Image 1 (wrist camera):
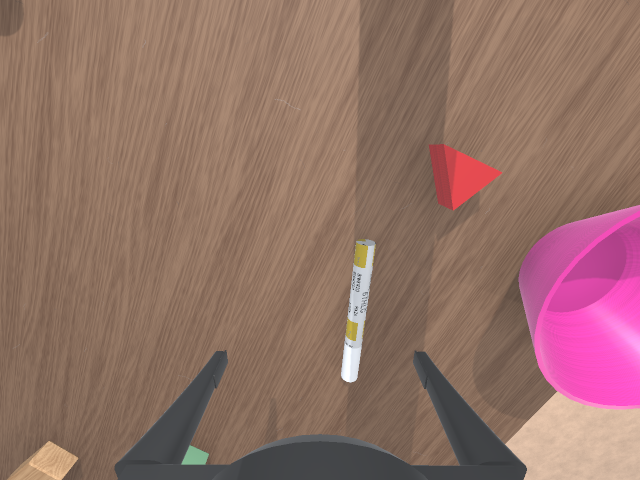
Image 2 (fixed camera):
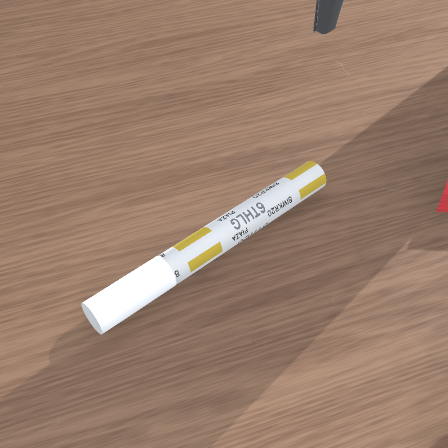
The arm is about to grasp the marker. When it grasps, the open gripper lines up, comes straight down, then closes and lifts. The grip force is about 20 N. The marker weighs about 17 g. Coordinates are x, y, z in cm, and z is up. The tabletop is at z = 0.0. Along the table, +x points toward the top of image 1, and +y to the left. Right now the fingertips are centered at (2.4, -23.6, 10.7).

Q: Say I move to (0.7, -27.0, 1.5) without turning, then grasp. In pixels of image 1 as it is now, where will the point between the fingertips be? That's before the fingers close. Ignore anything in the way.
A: (361, 291)

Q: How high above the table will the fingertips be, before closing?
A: 1.5 cm

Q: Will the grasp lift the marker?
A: No.

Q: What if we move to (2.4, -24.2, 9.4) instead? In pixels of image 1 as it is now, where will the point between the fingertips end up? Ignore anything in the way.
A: (332, 338)

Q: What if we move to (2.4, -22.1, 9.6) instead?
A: (292, 341)

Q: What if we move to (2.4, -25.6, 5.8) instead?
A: (351, 301)

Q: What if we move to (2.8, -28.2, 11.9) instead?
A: (425, 370)
